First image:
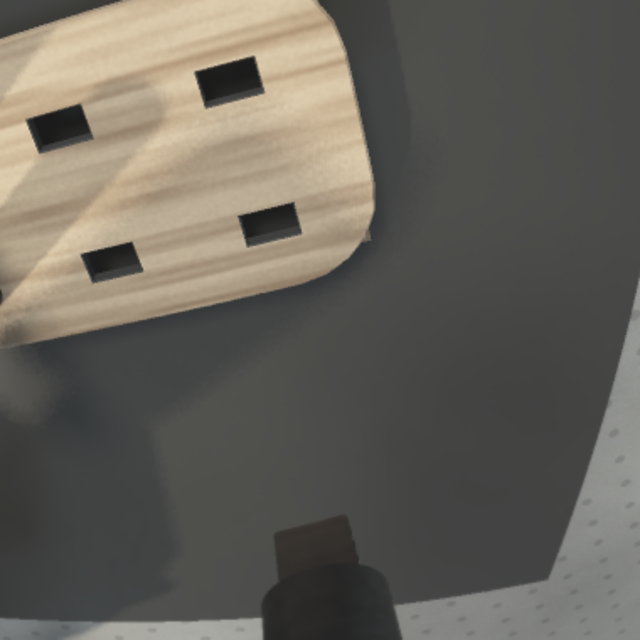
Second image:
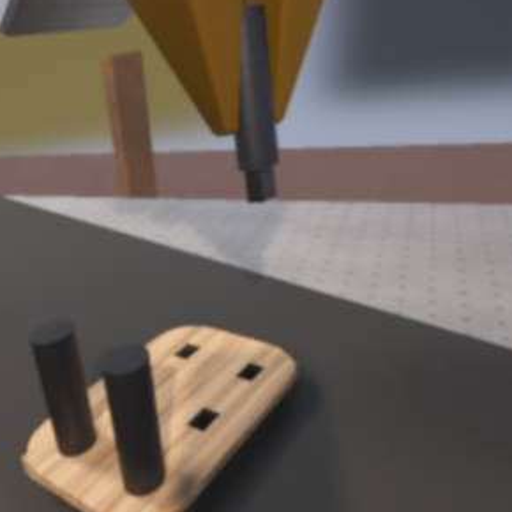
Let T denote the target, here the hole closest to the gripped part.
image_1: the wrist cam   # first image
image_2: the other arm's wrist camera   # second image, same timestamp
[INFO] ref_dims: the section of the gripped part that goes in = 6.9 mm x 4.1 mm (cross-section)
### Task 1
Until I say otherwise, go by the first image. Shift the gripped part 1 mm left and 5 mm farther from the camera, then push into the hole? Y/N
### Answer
No. That move goes the wrong way. Swing the gripped part's tail end 2 degrees left and 8 degrees farther from the camera, pivoting on its leading end. Twist it 2 degrees clockwise, as seen from its tail end. Shift the gripped part 1 mm left and 5 mm closer to the camera. Then guide it straight in.
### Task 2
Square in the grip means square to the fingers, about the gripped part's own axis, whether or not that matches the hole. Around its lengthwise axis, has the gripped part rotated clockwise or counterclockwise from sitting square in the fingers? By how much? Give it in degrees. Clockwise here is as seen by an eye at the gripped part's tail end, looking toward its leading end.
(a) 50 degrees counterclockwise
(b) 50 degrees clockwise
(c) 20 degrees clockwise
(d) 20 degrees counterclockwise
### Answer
d
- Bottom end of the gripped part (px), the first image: (314, 537)
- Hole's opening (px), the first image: (270, 225)
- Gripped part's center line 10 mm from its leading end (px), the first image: (328, 617)
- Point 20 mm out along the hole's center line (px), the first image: (280, 304)
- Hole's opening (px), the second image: (250, 371)
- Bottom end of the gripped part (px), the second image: (262, 199)
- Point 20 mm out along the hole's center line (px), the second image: (248, 311)
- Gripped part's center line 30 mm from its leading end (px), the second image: (247, 65)
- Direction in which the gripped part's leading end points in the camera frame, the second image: [0.19, 0.93, 0.33]
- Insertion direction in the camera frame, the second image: [0.12, 0.88, 0.45]
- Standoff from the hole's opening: 52 mm
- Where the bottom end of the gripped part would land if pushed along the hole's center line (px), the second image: (265, 376)
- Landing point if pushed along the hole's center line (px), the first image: (278, 252)
